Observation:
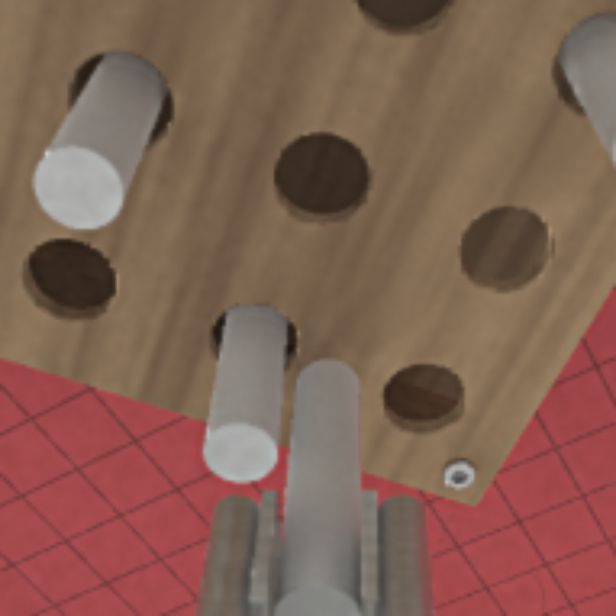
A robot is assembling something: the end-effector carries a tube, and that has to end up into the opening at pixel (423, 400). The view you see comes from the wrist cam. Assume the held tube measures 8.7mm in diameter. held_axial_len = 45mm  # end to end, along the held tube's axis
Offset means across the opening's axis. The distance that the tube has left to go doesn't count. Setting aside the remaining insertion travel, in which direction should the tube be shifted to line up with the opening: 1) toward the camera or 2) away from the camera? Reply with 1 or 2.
2
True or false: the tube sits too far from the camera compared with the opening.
False
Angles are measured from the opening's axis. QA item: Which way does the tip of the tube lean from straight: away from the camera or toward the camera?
The tip leans 2° away from the camera.
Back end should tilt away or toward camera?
away
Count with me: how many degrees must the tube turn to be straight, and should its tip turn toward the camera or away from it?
2 degrees, toward the camera.
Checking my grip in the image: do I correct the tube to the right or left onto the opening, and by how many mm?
Right, 13.2 mm
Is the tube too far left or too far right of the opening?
left
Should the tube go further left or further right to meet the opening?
right
